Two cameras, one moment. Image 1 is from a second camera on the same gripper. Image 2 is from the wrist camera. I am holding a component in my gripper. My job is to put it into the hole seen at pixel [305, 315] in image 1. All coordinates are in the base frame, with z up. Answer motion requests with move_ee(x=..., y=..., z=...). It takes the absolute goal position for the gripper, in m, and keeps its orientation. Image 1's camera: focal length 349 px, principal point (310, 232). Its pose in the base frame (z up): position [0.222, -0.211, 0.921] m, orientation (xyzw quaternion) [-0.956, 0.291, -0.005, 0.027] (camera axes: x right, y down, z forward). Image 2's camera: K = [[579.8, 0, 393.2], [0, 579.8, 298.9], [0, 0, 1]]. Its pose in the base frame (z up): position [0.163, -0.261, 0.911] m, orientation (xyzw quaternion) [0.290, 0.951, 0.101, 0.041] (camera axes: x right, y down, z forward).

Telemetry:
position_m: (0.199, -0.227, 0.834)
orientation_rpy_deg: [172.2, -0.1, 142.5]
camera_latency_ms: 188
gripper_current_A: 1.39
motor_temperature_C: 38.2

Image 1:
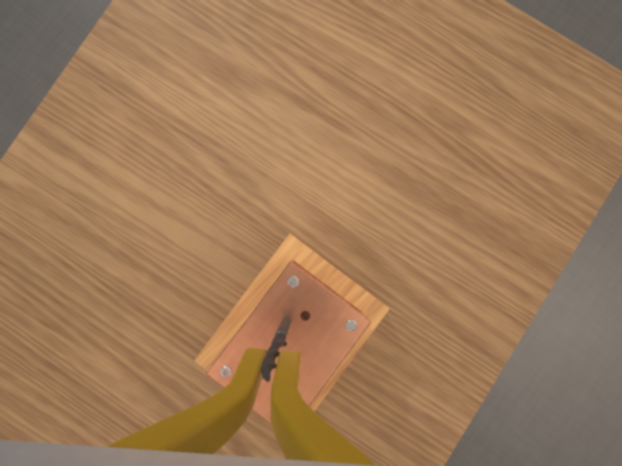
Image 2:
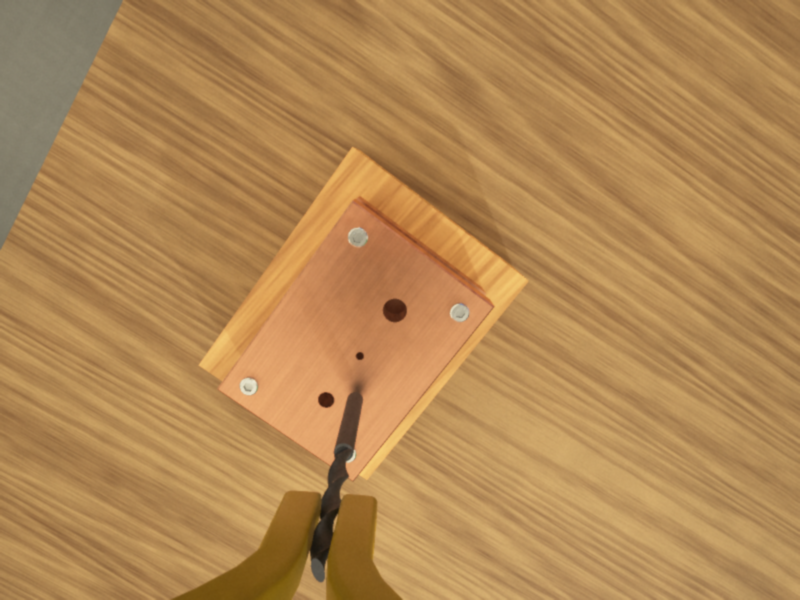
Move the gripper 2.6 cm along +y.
move_ee(x=0.199, y=-0.201, z=0.834)
